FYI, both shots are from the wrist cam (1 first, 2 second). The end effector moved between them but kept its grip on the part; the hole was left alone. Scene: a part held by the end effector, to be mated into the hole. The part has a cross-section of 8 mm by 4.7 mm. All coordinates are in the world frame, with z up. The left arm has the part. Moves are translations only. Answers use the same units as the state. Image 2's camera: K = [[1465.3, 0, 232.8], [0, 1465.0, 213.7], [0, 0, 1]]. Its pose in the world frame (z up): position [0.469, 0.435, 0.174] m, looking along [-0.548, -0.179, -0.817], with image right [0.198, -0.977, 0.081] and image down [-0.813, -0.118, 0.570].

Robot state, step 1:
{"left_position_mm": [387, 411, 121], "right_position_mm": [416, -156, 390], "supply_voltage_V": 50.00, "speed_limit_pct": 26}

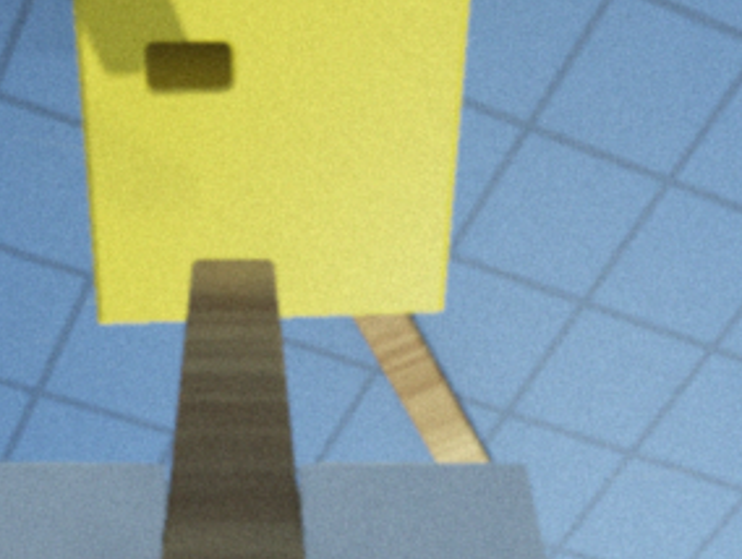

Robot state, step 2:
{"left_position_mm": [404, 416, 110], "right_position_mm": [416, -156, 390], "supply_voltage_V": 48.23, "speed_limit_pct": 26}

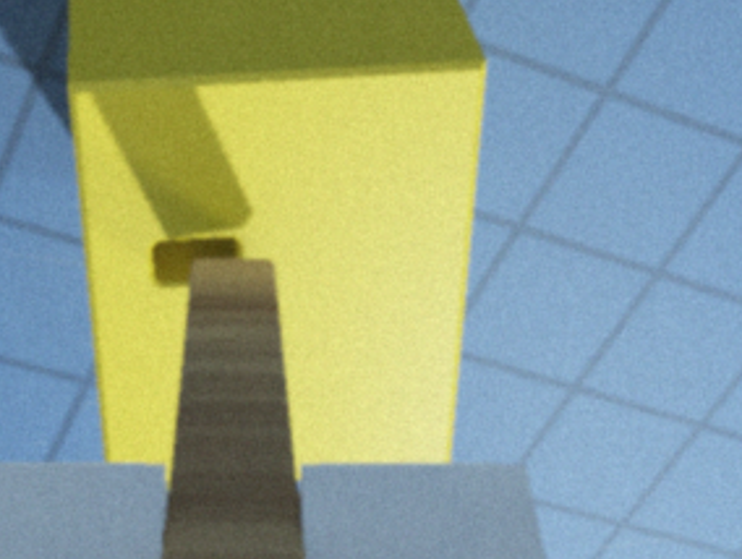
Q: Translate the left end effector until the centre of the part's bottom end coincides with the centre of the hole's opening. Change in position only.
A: [-1, 3, -4]
